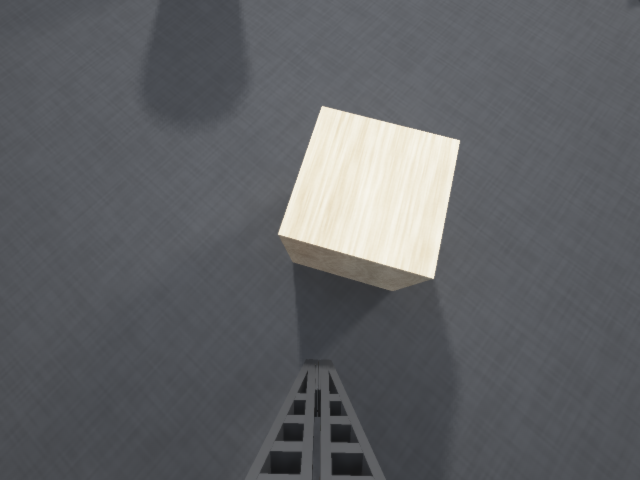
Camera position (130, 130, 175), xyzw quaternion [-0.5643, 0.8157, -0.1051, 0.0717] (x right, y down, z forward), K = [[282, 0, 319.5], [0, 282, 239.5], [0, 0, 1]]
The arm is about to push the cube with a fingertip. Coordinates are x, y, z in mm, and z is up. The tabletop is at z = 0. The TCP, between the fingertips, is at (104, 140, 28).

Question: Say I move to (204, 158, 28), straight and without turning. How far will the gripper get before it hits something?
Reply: All the way

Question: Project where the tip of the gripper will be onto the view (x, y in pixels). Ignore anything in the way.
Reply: (225, 202)

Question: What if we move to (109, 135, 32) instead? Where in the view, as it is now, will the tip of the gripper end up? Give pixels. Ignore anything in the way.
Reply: (324, 358)

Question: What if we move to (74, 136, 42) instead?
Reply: (353, 450)

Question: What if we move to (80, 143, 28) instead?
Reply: (331, 426)

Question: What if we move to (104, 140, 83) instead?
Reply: (317, 410)

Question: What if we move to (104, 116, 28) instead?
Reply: (364, 353)
